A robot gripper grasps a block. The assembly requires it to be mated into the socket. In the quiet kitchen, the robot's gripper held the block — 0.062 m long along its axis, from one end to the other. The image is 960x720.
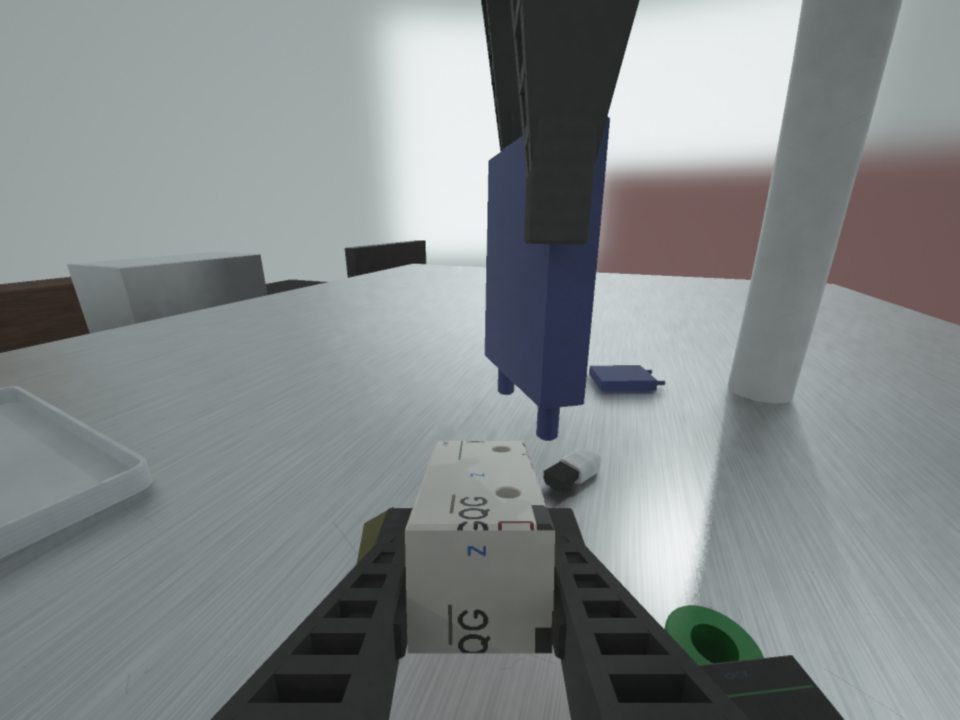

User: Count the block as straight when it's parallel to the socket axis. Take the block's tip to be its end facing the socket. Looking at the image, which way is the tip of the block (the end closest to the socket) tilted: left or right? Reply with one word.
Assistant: left

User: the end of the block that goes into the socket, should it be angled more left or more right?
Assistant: right

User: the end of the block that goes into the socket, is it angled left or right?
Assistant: left

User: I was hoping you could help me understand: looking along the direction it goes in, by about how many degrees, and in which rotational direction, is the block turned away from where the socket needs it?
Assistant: 15° counterclockwise

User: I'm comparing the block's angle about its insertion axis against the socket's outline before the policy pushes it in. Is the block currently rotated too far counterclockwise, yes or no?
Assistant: Yes.

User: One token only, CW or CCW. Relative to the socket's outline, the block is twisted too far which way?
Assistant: CCW

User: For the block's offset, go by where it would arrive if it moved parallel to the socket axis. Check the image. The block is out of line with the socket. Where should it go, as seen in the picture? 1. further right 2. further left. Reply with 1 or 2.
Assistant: 2

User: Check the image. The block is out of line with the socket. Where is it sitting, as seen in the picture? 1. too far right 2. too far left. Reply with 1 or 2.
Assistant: 1

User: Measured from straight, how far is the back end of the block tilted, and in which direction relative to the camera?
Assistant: 9°, toward the camera

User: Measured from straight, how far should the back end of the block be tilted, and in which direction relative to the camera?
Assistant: 9°, away from the camera

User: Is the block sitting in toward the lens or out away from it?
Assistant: out

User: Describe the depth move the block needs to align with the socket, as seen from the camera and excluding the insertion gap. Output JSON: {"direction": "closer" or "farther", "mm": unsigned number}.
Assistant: {"direction": "closer", "mm": 3}

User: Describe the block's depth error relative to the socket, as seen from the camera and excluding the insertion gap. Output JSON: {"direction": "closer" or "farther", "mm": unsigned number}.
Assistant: {"direction": "farther", "mm": 3}

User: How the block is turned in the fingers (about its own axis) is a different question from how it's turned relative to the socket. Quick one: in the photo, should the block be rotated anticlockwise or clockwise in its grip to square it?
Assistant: It should be rotated clockwise in its grip.

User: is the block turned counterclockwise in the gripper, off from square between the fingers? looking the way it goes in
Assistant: yes
